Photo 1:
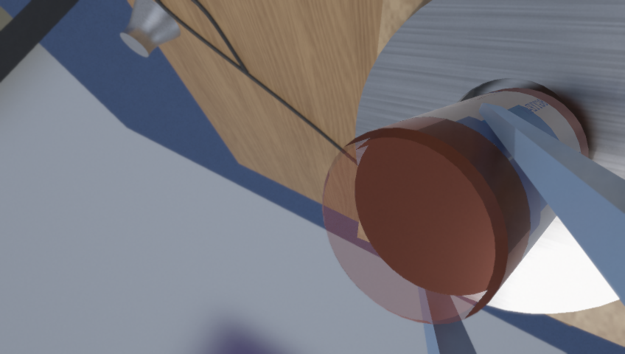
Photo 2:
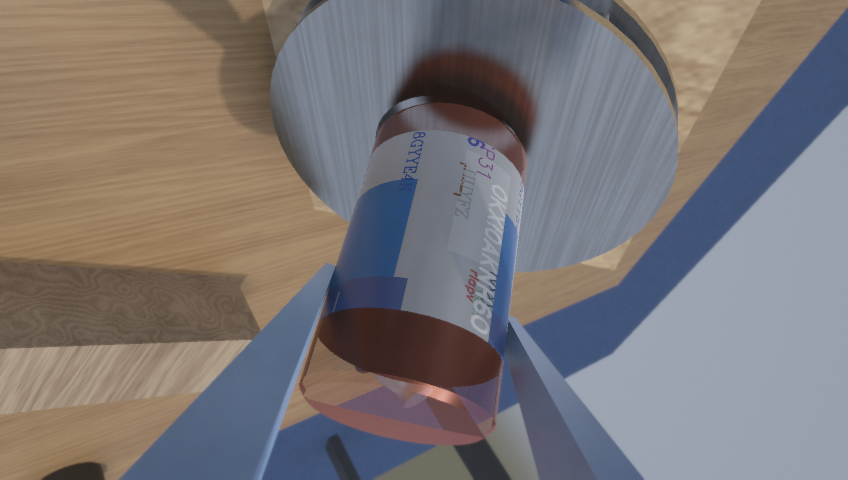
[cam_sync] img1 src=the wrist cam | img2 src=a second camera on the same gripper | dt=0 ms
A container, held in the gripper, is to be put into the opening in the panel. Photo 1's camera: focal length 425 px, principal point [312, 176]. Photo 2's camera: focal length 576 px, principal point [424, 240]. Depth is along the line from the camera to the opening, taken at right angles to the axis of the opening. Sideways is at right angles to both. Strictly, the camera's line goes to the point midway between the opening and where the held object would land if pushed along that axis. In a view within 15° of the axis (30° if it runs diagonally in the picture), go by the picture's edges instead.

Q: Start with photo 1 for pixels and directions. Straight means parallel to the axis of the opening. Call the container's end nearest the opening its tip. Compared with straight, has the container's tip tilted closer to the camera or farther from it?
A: Closer to the camera.

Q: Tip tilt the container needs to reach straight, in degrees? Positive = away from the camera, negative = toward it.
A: +3°

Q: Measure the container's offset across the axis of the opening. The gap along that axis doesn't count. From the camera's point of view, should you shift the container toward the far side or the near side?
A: The far side

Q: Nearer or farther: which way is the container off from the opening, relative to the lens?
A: Nearer

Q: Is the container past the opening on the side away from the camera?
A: No

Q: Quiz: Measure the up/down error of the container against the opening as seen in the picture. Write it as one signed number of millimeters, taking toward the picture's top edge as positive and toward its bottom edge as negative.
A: -4.8 mm

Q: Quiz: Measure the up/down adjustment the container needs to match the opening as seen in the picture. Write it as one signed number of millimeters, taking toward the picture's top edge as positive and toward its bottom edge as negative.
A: +4.8 mm

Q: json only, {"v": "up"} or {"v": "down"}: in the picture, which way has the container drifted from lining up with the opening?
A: {"v": "down"}
